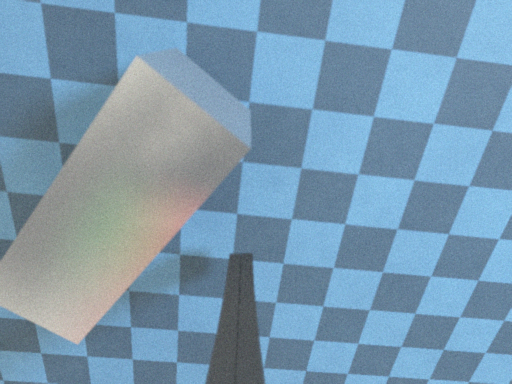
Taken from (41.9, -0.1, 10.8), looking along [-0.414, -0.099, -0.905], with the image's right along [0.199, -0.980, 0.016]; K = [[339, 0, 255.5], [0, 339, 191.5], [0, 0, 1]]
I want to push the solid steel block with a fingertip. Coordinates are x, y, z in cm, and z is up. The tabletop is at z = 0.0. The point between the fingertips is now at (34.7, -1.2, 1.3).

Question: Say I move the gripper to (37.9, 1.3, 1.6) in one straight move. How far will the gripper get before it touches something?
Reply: About 2.5 cm

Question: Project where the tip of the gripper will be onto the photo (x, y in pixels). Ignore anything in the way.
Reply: (175, 170)
